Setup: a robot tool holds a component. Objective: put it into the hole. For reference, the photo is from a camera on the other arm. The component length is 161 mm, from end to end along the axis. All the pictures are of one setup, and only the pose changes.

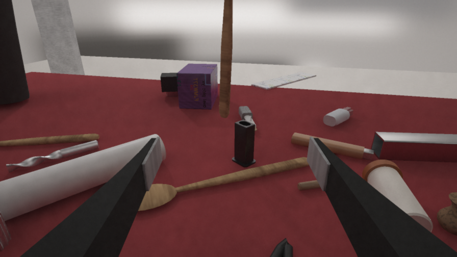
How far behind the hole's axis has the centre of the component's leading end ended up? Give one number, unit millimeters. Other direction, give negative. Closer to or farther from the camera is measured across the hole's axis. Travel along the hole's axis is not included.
7.9

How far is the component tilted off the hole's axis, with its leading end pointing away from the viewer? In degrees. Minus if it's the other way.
-1
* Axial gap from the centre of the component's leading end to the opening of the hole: 2.5 mm

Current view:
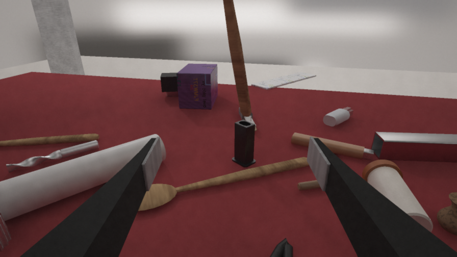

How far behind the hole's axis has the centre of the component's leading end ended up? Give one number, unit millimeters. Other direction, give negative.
1.4

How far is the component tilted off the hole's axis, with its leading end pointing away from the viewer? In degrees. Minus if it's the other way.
8
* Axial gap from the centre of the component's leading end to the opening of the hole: 6.7 mm

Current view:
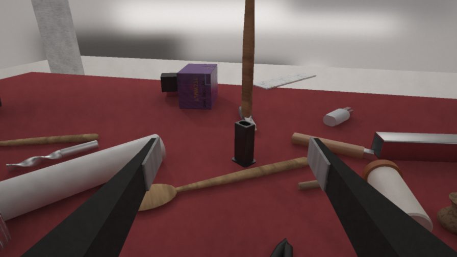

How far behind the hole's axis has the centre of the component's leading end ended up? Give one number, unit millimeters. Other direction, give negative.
-1.2

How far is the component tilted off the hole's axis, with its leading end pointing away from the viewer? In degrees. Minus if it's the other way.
0
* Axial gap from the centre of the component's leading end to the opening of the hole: 6.7 mm

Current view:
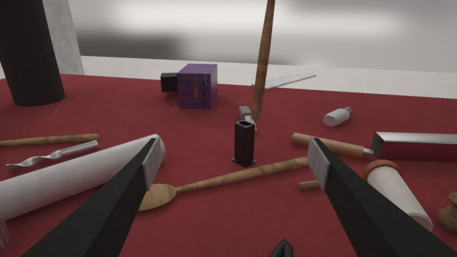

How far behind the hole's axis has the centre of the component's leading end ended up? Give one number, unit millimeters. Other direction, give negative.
9.1

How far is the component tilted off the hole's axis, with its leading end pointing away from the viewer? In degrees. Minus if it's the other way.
-6
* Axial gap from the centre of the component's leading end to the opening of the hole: 1.6 mm
